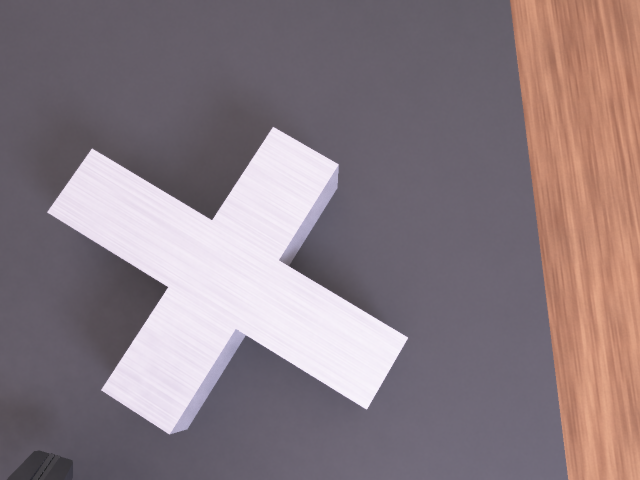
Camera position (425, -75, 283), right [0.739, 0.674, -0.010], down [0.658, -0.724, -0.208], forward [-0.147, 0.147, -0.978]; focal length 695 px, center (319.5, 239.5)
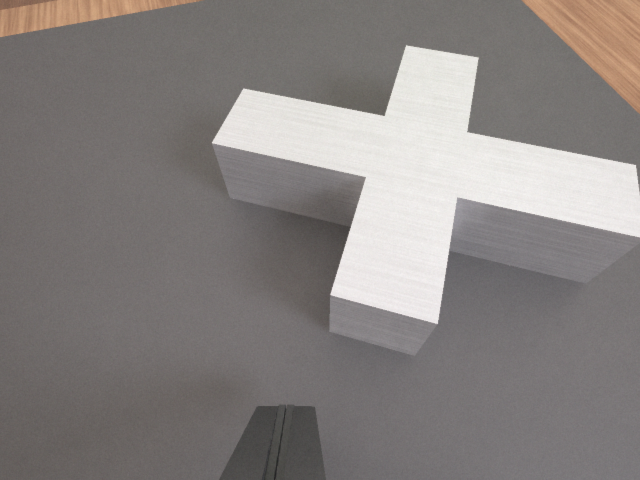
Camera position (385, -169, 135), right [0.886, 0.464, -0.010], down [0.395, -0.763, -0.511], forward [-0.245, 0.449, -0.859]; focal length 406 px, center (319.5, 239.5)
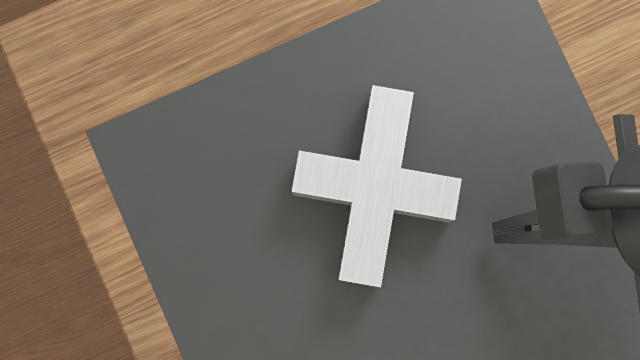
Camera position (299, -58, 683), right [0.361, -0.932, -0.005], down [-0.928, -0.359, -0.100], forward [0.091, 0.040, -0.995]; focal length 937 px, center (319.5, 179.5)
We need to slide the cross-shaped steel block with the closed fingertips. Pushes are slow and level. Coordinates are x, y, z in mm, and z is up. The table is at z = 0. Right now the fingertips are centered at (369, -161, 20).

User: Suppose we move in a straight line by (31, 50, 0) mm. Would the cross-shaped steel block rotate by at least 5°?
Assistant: Yes.
